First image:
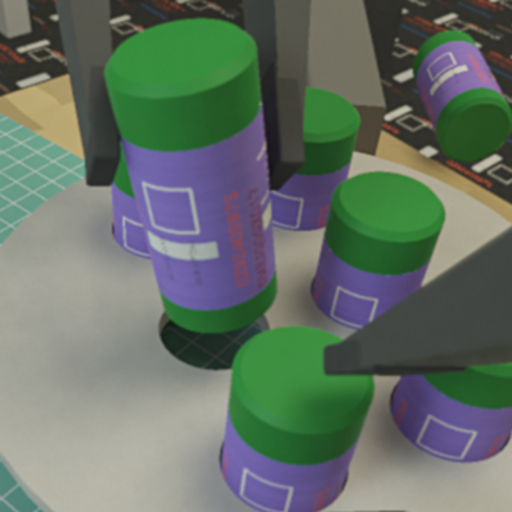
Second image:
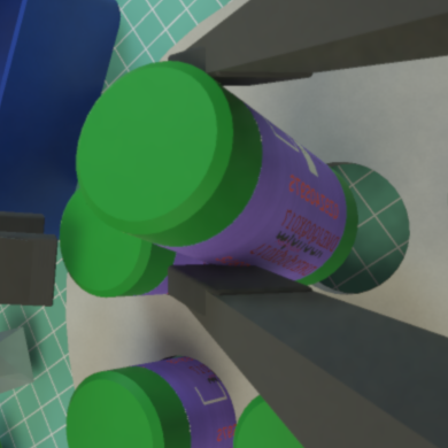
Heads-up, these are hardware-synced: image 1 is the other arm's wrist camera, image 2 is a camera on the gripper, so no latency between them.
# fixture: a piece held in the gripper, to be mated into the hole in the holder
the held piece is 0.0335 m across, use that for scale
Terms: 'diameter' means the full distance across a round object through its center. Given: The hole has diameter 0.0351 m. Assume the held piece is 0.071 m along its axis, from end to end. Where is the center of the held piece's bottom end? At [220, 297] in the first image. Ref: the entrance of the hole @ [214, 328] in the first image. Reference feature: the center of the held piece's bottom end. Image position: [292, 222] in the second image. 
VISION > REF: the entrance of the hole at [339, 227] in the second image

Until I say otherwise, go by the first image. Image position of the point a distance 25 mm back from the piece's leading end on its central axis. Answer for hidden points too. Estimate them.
[208, 226]
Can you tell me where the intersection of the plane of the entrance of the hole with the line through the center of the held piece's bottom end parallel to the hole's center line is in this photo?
[216, 339]
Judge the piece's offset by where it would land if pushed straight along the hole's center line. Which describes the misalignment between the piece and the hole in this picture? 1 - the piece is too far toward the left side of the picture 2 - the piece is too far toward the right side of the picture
2
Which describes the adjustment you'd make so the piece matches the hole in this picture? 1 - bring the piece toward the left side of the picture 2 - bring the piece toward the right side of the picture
1
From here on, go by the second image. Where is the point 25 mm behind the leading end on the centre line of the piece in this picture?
[250, 200]
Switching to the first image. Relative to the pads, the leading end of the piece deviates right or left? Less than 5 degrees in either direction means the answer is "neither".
Right
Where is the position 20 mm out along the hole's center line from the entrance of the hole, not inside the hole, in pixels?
[218, 279]
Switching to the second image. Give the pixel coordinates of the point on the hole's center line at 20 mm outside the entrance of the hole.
[306, 225]
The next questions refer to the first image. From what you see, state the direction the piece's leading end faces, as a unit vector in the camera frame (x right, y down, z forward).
[0.15, 0.64, 0.75]
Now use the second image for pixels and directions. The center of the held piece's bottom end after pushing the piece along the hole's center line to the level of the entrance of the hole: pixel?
[321, 224]
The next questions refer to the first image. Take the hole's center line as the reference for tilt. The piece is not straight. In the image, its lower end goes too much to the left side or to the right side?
right
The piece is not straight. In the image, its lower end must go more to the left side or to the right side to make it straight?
left
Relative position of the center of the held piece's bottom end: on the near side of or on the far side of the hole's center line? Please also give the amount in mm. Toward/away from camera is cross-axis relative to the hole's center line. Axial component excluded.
5 mm to the near side
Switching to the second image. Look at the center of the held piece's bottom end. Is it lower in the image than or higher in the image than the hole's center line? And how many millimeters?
0 mm
